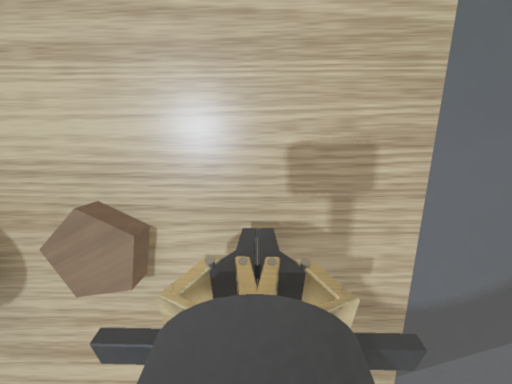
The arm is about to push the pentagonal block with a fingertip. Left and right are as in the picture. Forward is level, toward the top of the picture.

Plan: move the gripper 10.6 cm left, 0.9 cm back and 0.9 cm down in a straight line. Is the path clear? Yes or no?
No
